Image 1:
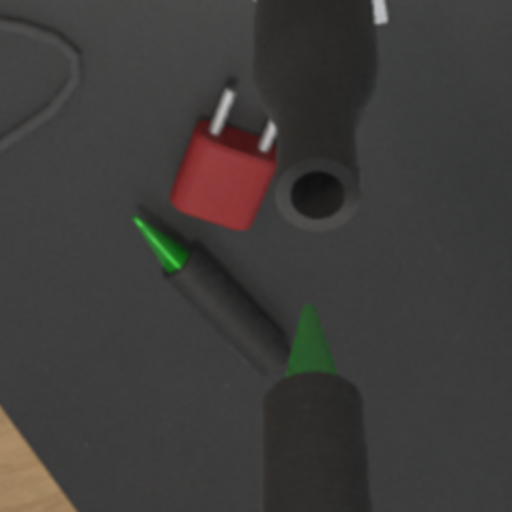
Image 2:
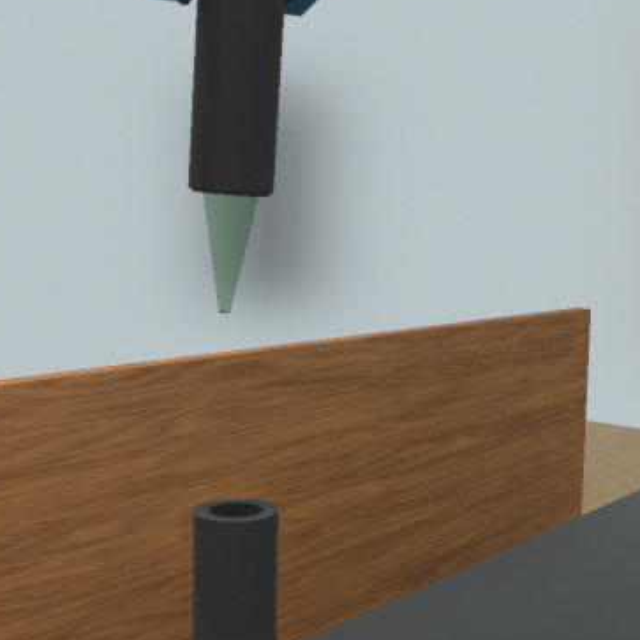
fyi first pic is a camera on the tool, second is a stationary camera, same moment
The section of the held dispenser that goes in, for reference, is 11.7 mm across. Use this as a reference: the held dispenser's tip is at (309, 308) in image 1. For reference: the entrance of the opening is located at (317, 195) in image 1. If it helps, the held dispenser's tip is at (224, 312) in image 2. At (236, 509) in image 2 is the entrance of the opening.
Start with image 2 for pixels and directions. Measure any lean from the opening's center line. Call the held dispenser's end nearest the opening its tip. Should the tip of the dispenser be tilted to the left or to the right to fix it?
The tip should be tilted to the right.

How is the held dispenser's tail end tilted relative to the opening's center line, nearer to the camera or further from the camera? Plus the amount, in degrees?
Nearer, 3°

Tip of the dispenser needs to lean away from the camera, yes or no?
No

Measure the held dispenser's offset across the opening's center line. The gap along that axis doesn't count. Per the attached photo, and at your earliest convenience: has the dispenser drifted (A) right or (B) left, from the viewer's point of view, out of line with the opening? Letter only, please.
B

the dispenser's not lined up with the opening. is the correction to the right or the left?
to the right

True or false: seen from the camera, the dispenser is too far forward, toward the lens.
False
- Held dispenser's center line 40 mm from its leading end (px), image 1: (315, 464)
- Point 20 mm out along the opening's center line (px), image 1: (318, 248)
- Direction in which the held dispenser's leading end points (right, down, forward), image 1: [-0.03, -0.72, 0.69]
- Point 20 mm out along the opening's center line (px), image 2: (237, 421)
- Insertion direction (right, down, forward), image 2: [-0.03, 0.99, 0.11]
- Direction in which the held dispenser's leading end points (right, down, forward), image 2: [-0.08, 0.99, 0.15]
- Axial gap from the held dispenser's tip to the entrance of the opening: 43.9 mm
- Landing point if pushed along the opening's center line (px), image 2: (222, 508)
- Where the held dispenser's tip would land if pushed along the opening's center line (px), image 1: (308, 185)

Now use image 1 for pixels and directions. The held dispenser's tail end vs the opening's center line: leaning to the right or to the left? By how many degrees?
Right, 1°
